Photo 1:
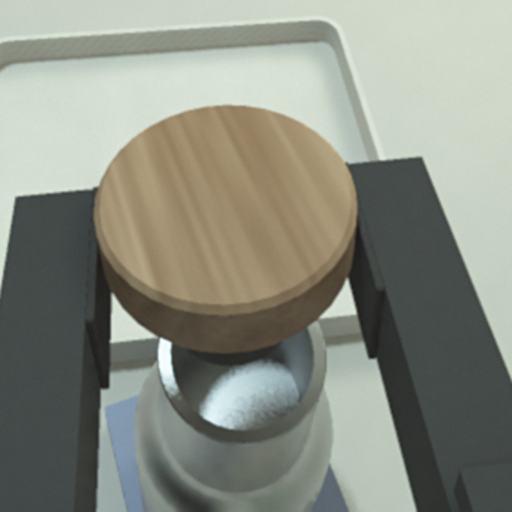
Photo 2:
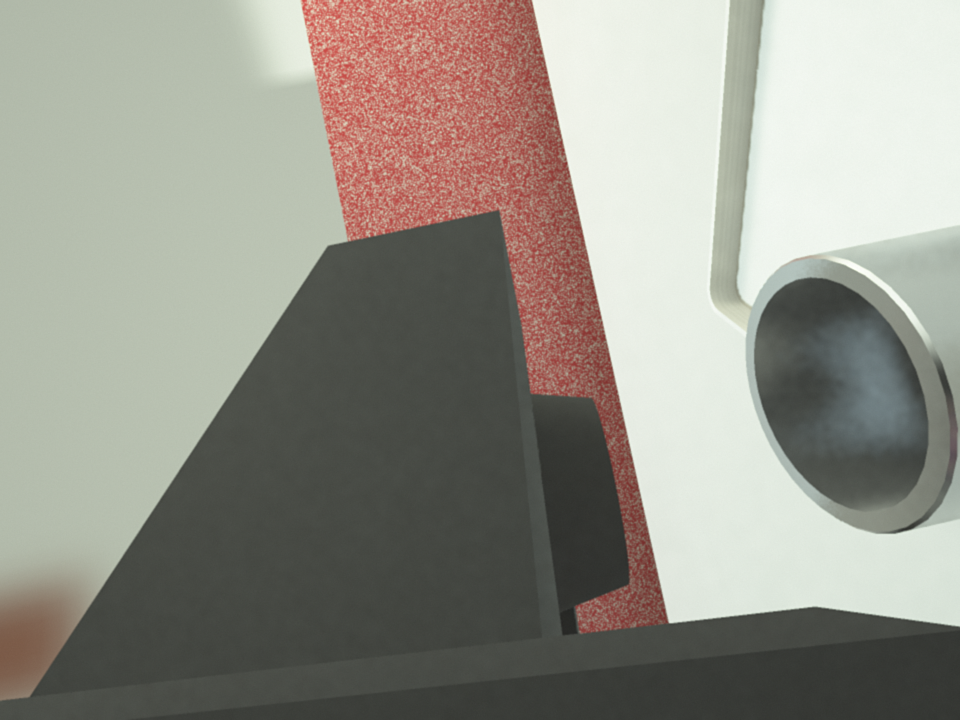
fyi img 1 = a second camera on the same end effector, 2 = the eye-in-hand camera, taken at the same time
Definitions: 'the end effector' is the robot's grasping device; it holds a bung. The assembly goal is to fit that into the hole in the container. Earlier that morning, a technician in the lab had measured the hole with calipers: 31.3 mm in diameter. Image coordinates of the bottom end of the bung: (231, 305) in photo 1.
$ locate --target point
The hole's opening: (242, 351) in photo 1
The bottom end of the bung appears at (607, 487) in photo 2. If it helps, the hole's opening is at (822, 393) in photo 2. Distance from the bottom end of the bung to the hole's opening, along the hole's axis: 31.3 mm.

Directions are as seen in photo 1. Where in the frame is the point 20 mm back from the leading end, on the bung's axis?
(227, 236)

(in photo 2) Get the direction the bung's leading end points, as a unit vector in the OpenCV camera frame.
[0.98, -0.17, -0.11]

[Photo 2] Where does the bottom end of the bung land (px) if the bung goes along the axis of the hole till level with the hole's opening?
(839, 436)

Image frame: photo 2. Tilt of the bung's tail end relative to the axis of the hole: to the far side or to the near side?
far side

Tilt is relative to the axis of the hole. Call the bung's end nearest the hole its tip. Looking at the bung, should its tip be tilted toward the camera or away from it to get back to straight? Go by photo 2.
away

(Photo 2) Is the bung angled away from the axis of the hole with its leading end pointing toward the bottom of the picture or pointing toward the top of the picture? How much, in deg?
down, 4°

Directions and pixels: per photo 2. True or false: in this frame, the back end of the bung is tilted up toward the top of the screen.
True

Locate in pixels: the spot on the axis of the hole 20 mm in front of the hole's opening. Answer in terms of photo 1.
(247, 309)

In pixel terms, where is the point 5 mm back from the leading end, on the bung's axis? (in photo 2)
(569, 492)

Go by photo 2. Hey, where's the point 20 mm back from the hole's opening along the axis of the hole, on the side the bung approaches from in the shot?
(679, 424)

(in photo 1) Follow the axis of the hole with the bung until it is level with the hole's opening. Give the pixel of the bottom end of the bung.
(225, 373)

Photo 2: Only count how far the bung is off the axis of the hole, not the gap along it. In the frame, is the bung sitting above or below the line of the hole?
Below

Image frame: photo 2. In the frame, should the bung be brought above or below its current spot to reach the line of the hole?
Above

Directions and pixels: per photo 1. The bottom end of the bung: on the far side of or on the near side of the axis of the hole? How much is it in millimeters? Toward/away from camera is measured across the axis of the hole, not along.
near side, 5 mm
